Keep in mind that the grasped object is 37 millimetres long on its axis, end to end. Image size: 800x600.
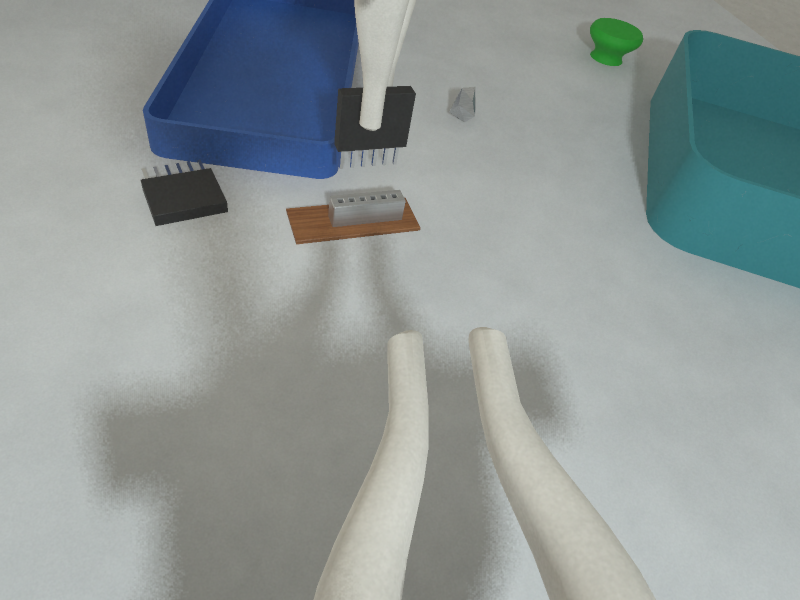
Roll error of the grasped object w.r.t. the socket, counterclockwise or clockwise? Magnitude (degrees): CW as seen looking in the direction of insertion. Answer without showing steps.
1° counterclockwise
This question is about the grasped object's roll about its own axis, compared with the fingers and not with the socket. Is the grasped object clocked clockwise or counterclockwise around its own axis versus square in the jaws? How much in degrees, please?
30° counterclockwise
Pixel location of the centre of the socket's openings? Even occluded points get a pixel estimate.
x=368, y=198
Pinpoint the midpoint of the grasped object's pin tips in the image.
x=368, y=165
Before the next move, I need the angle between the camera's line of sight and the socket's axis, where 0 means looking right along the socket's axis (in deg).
52
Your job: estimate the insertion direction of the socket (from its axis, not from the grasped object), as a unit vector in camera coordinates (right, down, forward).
[-0.15, 0.66, 0.74]
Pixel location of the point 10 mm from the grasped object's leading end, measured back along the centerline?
x=370, y=146
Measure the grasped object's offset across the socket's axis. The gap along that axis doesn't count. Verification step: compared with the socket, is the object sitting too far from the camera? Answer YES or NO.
YES
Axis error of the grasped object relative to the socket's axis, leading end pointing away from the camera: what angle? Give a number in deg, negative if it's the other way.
0
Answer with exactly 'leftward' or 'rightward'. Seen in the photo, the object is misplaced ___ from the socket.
leftward
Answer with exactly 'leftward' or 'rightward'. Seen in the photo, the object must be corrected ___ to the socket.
rightward
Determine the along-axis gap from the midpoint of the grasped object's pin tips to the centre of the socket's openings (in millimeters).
10.0
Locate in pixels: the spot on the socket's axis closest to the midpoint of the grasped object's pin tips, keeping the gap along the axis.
x=370, y=180
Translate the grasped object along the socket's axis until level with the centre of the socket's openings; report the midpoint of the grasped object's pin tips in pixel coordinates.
x=365, y=183
